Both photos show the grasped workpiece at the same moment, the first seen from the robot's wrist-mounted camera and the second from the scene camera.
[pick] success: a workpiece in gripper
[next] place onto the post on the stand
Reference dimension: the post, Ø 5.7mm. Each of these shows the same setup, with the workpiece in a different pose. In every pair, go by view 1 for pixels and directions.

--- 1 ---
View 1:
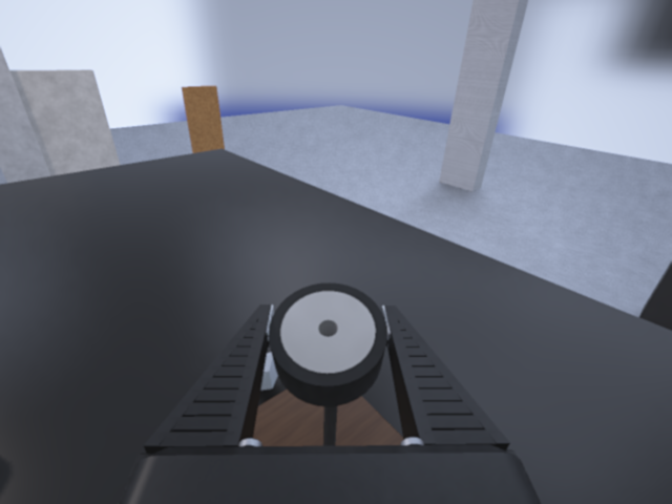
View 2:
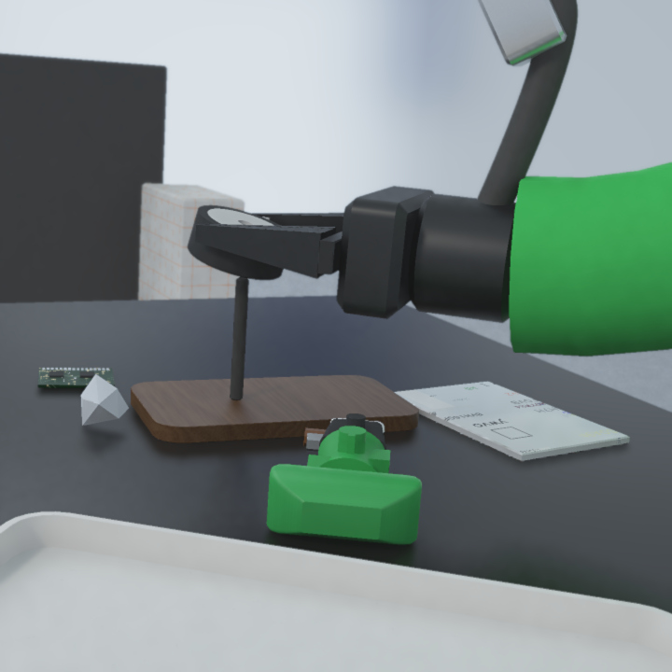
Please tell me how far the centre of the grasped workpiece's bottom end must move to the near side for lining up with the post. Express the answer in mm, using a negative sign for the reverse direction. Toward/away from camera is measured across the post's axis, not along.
3
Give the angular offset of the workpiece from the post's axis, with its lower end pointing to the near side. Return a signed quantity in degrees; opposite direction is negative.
-15

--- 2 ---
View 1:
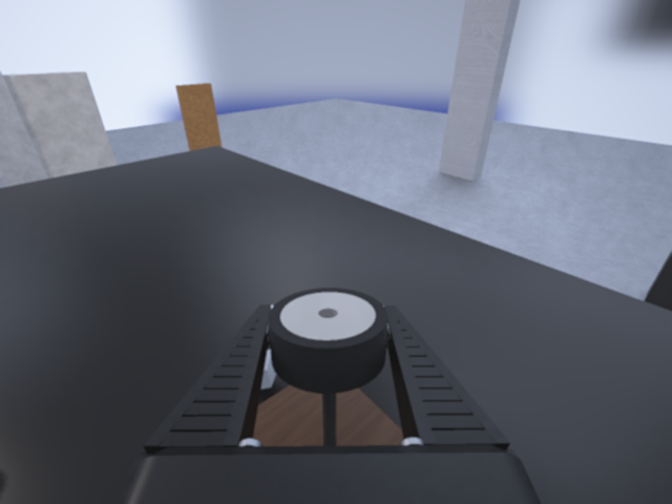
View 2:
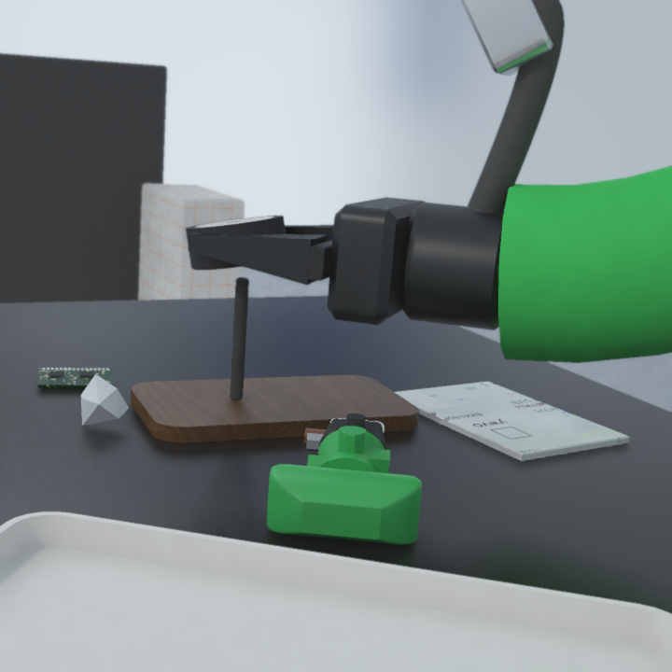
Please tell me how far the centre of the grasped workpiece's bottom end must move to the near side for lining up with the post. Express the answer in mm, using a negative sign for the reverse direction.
1
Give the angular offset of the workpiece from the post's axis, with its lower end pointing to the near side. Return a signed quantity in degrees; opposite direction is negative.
12

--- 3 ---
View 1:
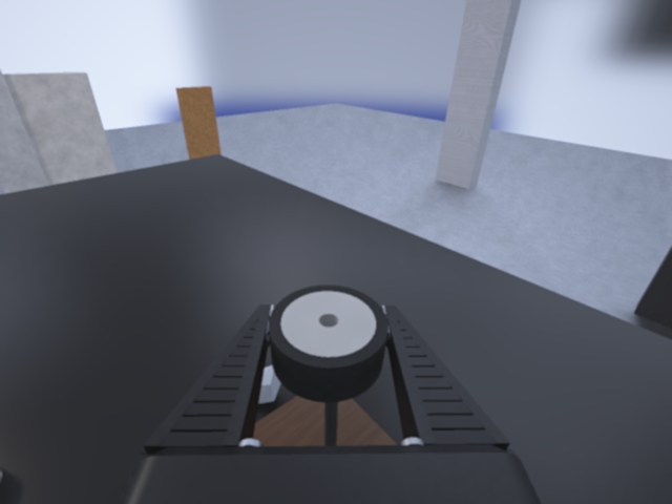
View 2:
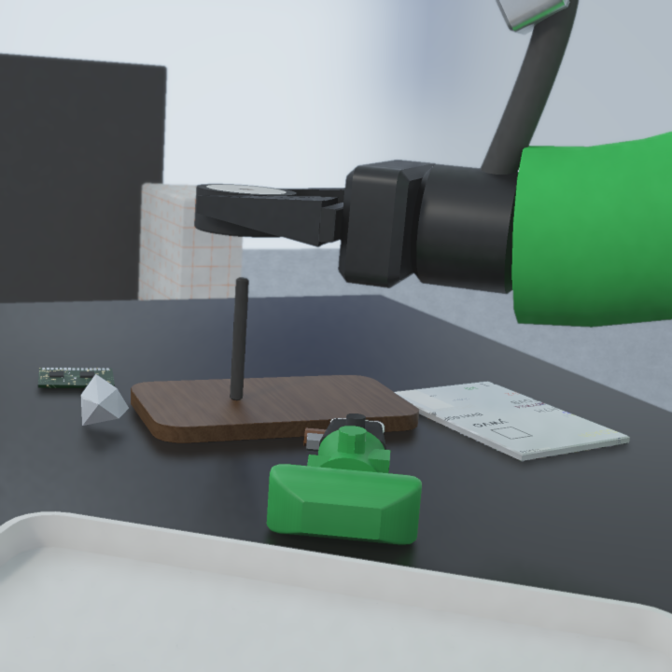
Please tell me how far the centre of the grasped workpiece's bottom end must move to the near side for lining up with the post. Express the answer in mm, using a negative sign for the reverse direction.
0
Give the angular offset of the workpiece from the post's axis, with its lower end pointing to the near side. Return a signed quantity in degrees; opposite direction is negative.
-1

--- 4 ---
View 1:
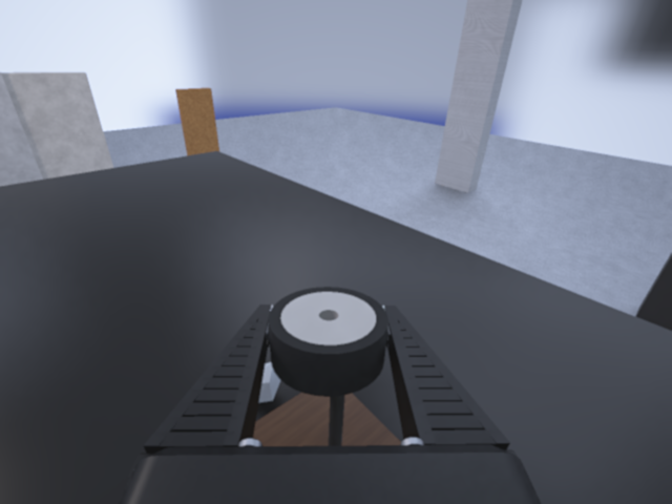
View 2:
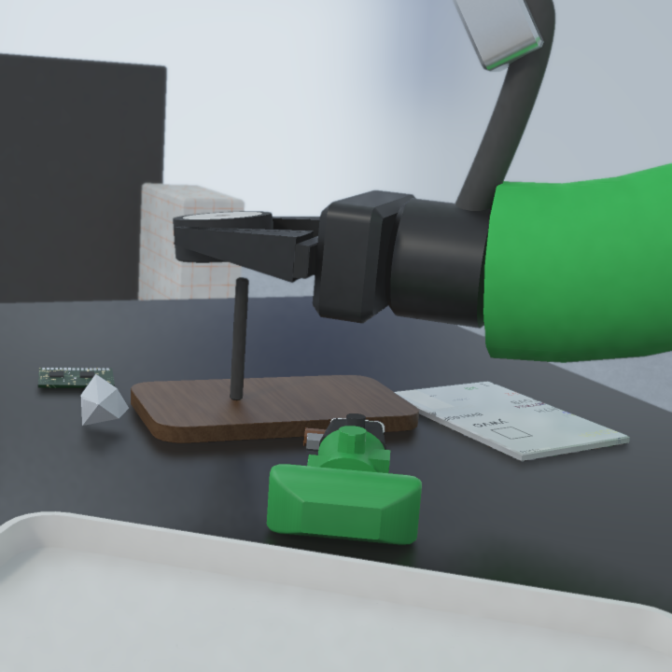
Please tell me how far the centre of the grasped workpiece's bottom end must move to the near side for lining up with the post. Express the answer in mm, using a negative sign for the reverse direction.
7
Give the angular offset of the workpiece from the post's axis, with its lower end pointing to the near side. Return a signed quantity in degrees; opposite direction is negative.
7
